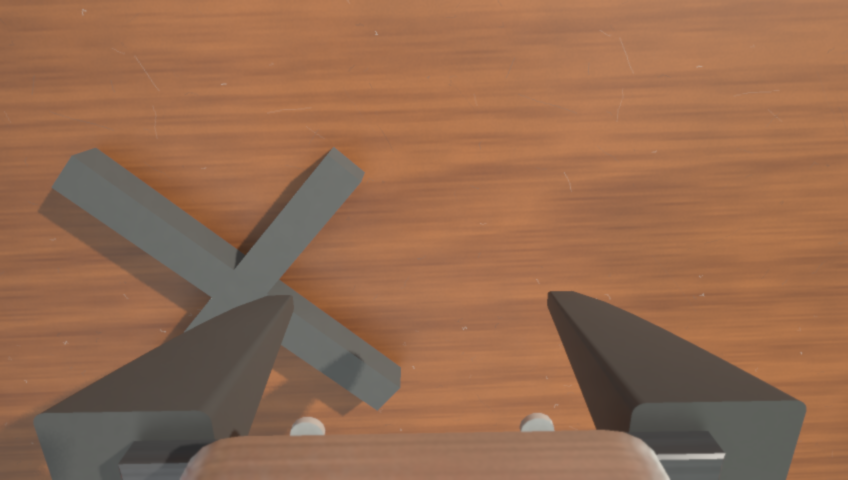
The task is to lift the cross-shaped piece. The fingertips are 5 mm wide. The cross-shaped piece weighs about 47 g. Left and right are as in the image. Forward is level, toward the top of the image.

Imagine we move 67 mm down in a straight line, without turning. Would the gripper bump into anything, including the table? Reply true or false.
true
